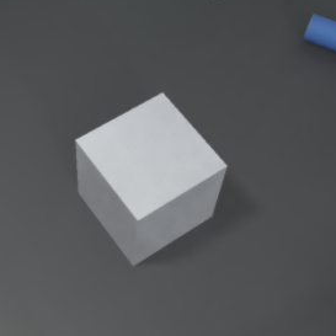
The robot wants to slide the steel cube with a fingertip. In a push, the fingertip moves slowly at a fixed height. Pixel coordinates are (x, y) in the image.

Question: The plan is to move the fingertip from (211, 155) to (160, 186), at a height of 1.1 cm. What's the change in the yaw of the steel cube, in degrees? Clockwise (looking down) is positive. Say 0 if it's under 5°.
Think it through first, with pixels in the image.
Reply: In the image, it goes mostly left.
The center of mass is at (147, 180). Projected to the push's height, it's at (146, 194).
The push's line passes through the center of mass.
Pushing left, through the center of mass, slides it with almost no turn.
Answer: 0
